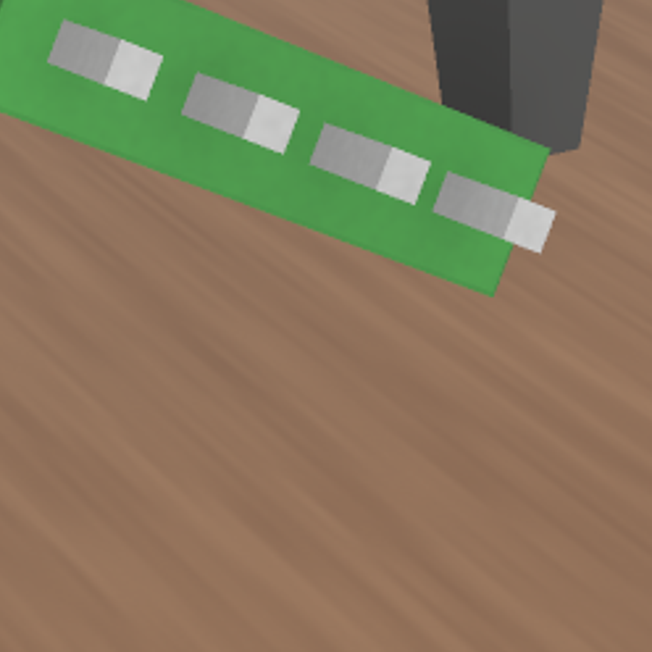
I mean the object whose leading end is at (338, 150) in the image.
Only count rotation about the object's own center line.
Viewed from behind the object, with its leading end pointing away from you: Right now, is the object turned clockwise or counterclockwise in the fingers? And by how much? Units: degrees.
30° counterclockwise

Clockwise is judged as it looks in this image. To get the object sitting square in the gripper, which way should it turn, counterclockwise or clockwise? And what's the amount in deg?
30° counterclockwise

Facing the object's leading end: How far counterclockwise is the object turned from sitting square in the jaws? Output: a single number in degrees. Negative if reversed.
-30
